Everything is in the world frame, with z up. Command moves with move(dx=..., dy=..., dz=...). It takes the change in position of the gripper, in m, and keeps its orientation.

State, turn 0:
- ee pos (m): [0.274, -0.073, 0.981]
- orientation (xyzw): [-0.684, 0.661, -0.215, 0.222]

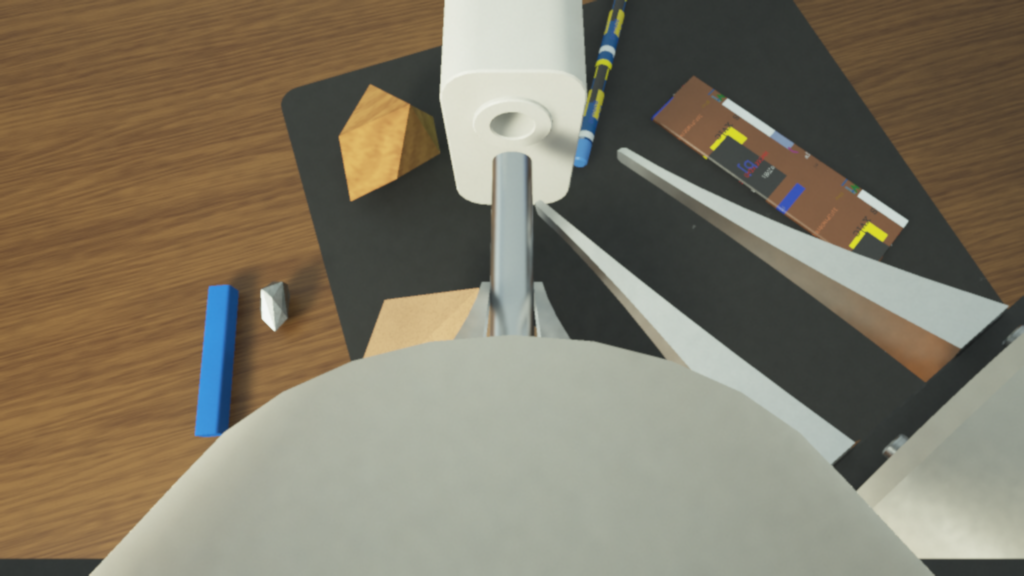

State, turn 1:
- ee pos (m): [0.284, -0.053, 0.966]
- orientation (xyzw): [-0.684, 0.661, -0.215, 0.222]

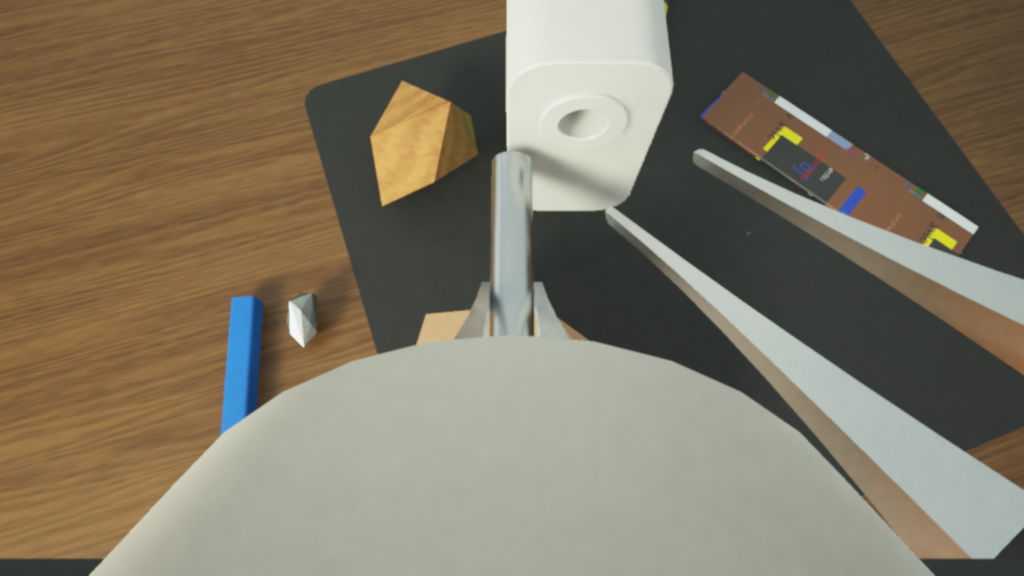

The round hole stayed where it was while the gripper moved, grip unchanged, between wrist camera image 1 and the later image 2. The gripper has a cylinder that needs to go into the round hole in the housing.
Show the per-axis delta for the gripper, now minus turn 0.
[0.010, 0.020, -0.015]

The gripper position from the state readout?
[0.284, -0.053, 0.966]
